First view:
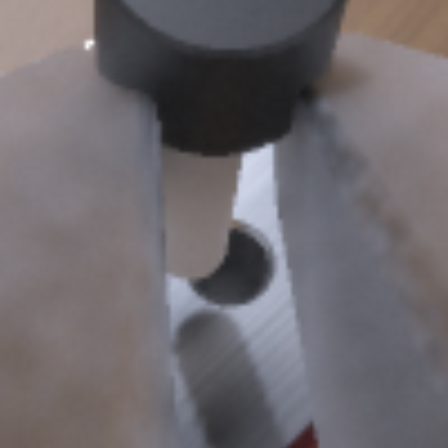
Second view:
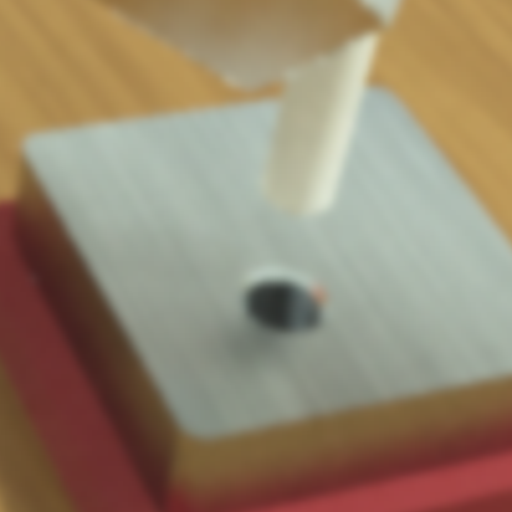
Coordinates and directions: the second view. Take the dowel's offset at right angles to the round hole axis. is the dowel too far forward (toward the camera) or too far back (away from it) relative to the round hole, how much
too far back, 5 mm

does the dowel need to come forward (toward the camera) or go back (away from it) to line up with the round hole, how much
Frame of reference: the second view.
forward, 5 mm

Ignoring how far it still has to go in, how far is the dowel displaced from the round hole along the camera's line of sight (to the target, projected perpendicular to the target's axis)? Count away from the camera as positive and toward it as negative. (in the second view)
+5 mm

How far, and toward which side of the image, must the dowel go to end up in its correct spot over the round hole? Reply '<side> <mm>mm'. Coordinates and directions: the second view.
right 2mm

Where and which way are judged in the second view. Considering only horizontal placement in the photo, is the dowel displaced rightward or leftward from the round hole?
It's displaced leftward.

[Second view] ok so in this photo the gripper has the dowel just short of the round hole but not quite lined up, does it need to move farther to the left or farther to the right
farther to the right

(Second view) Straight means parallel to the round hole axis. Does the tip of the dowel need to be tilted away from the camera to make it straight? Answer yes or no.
no

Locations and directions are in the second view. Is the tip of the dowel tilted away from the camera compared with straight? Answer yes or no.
yes
